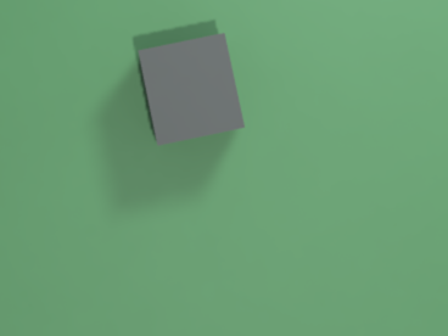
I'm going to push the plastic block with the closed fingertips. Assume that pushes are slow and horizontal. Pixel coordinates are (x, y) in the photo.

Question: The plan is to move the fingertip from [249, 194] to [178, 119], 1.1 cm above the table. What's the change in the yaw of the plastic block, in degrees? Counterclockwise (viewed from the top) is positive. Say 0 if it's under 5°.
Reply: -20
